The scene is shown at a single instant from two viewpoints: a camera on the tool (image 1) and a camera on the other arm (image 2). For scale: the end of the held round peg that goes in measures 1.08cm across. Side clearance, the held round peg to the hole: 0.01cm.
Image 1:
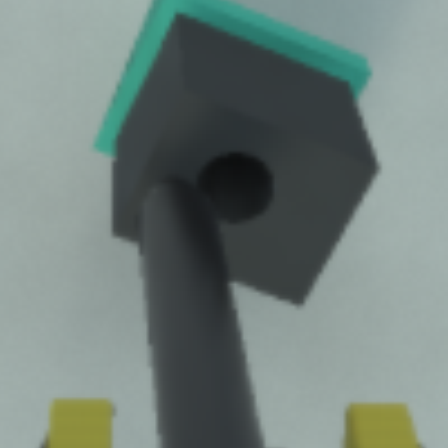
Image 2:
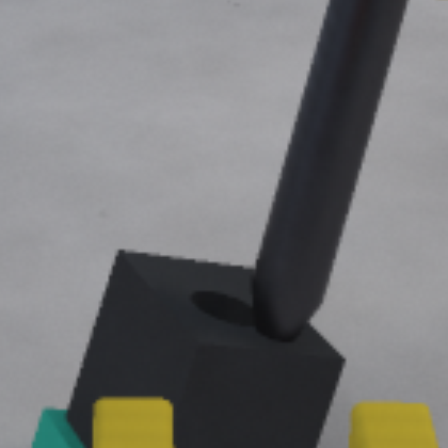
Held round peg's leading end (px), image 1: (173,195)
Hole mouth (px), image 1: (235,188)
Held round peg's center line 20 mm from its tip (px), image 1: (185,276)
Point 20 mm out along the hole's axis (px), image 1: (246,267)
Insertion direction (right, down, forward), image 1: [0.00, -0.34, 0.94]
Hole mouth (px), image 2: (226,308)
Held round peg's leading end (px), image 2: (275,333)
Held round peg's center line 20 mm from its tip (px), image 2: (311,202)
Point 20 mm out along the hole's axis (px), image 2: (266,182)
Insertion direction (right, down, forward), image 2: [-0.29, 0.95, 0.10]
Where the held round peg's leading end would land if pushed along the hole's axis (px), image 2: (274,335)
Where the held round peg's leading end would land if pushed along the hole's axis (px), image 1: (173,194)
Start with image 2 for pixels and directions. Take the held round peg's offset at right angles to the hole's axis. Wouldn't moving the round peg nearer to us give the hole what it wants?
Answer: No
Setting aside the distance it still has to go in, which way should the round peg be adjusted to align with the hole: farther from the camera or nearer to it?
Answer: Farther
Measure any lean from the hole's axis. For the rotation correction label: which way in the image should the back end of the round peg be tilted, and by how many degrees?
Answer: Right, 2°
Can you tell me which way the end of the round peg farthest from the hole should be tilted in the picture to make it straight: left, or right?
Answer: Right
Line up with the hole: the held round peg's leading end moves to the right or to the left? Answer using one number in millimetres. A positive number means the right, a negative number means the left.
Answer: -8
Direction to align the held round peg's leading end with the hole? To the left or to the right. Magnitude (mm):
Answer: 8 mm left
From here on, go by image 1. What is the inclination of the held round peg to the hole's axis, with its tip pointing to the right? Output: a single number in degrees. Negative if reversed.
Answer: -3
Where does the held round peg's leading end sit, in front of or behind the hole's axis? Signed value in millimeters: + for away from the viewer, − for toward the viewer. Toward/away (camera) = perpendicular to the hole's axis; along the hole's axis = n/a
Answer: 0
